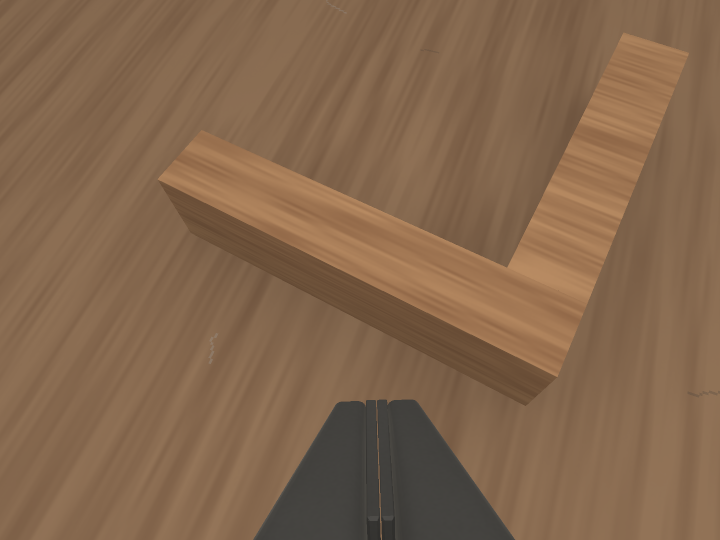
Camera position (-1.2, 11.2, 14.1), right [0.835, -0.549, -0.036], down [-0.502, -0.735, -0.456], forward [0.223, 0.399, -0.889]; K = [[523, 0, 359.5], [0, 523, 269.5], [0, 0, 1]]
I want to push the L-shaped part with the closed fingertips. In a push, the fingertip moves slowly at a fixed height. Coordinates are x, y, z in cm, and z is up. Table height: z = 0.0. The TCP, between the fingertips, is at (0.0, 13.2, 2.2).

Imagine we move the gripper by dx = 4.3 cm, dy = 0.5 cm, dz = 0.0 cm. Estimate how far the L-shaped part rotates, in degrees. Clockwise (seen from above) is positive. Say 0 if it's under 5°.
-13
